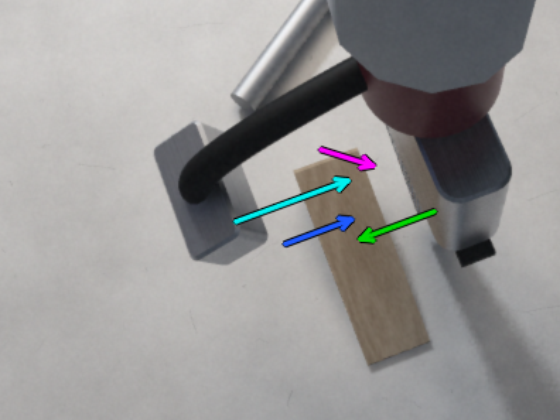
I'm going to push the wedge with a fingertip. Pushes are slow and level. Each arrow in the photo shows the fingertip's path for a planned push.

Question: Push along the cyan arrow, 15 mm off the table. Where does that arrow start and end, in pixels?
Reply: From [235, 221] to [347, 180]

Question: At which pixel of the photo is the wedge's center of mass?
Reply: [353, 236]

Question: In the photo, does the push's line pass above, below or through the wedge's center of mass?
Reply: Above it

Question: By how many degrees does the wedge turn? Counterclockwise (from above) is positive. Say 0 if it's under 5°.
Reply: -32
